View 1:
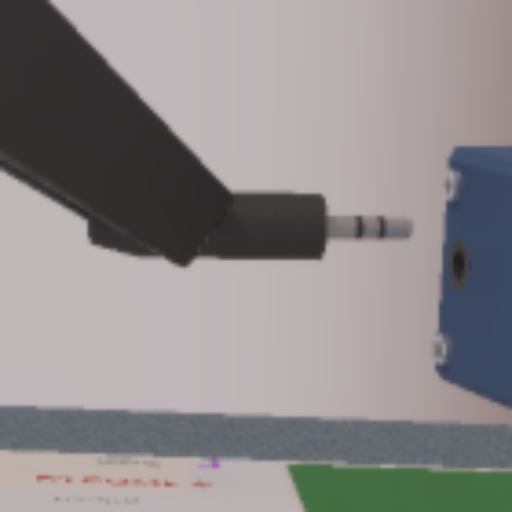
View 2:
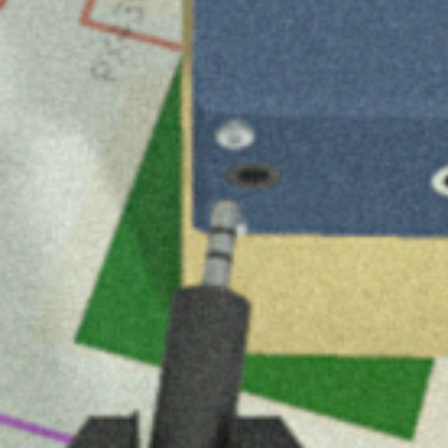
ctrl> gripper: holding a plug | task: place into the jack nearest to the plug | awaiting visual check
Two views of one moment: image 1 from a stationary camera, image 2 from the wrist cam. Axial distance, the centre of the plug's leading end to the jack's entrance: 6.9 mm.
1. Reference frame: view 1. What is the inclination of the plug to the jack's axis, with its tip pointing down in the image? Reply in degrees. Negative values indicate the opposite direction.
1
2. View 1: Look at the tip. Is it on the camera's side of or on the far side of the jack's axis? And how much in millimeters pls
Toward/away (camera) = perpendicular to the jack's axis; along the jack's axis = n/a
Far side, 2.7 mm
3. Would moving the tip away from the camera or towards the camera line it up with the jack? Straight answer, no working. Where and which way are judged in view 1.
Towards
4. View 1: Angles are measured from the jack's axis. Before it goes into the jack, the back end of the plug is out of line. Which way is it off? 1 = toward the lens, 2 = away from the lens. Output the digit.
2
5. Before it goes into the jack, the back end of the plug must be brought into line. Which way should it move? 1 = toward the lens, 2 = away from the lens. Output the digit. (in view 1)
1
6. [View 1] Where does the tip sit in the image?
(409,228)
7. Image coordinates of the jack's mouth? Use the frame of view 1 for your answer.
(459,265)
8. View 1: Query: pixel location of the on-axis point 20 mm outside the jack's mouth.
(335,264)
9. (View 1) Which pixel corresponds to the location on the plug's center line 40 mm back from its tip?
(149,223)
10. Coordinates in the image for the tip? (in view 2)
(227,203)
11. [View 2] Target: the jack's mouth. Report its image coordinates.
(253,175)
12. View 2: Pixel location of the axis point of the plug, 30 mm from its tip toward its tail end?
(193,422)
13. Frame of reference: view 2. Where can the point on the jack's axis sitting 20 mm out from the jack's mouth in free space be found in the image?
(252,313)
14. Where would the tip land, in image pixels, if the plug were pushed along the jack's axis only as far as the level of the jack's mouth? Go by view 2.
(228,156)
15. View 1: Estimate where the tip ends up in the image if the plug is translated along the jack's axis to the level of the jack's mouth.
(452,229)
